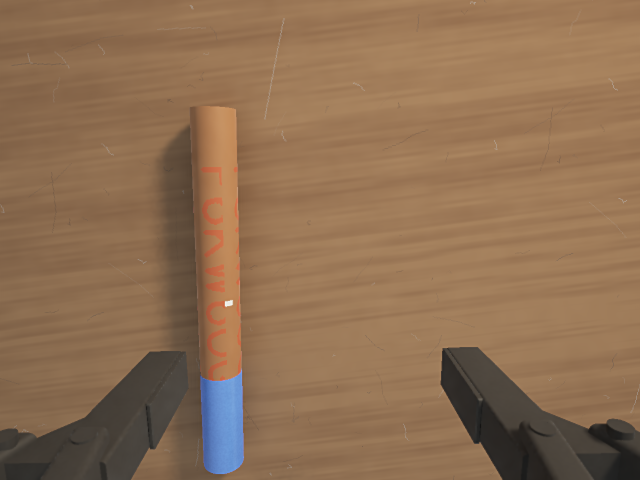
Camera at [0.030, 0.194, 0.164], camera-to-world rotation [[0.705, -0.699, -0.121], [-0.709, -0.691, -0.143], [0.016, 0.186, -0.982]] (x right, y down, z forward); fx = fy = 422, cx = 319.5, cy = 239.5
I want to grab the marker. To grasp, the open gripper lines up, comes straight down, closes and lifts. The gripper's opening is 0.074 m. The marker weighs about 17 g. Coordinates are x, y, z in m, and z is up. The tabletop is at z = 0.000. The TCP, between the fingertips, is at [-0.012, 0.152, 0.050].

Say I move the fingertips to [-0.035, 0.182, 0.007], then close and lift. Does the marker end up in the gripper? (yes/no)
yes
